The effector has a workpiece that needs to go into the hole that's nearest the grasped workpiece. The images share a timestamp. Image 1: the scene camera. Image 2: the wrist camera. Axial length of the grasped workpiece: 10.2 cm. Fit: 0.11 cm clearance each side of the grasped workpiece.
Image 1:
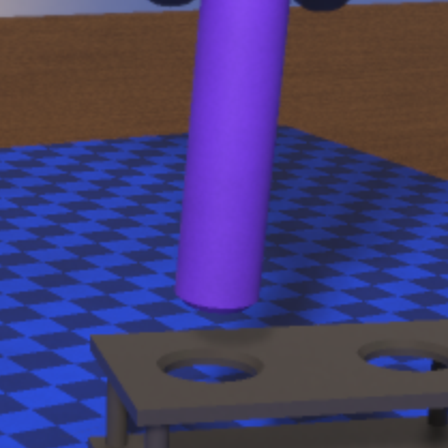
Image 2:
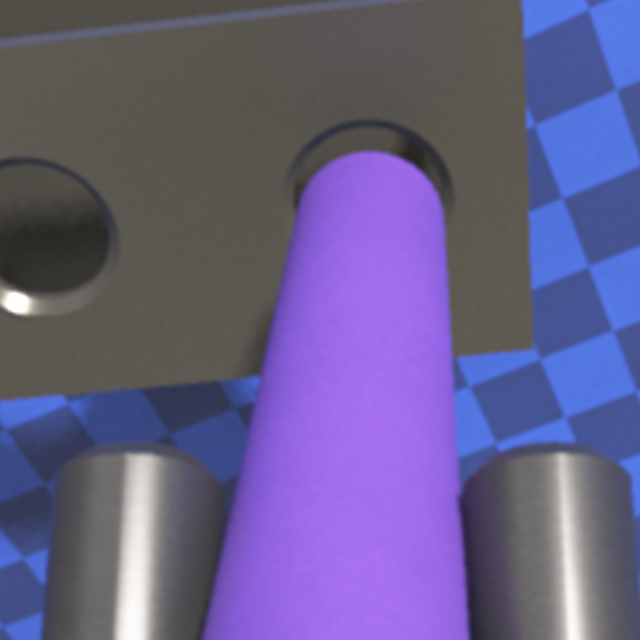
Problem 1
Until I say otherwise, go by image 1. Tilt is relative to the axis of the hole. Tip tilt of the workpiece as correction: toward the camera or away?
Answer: As correction, the tip should be tilted 4° toward the camera.

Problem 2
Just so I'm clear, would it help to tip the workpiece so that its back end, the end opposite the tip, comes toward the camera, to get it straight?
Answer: No

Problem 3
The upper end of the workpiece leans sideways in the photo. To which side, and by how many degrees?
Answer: Right, 3°

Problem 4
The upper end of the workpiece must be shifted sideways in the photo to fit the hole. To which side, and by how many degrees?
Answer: Left, 3°

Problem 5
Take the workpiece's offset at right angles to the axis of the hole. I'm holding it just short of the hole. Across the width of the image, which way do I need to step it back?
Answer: To the left.

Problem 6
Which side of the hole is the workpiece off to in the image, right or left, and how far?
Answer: Right, 0.7 mm

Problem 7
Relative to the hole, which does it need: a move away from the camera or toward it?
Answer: away

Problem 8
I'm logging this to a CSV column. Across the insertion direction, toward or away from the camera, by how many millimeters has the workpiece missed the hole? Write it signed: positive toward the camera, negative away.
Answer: 4.7
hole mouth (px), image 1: (210, 364)
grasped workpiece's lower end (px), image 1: (216, 301)
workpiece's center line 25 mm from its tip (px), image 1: (226, 191)
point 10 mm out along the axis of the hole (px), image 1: (212, 321)
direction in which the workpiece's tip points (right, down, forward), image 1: [-0.13, 0.93, 0.33]
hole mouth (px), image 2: (367, 204)
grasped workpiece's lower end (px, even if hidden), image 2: (370, 220)
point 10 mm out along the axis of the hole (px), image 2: (368, 235)
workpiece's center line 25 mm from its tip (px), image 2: (363, 299)
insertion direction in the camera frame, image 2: [0.00, -0.58, 0.81]
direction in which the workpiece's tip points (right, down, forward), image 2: [0.05, -0.52, 0.85]
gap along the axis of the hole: 15.9 mm
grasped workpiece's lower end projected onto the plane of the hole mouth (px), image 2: (368, 171)
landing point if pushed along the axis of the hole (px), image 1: (213, 371)
